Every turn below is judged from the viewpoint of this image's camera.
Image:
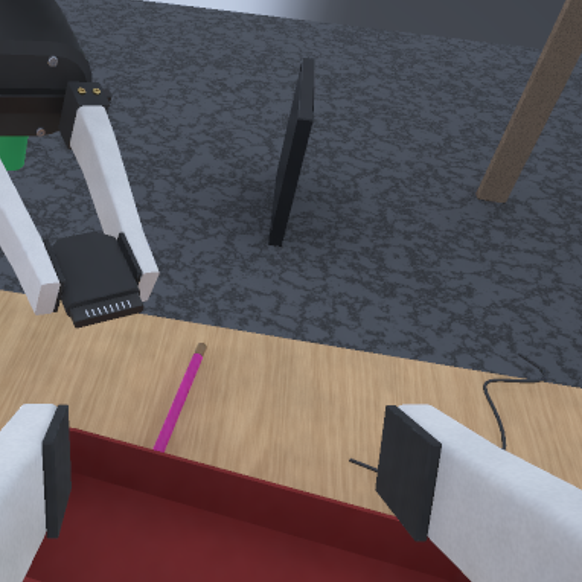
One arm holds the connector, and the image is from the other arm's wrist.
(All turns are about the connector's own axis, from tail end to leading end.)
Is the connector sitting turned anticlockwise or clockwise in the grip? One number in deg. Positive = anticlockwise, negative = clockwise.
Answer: 10
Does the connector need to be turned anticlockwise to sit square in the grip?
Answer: No
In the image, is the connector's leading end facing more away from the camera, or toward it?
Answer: Toward
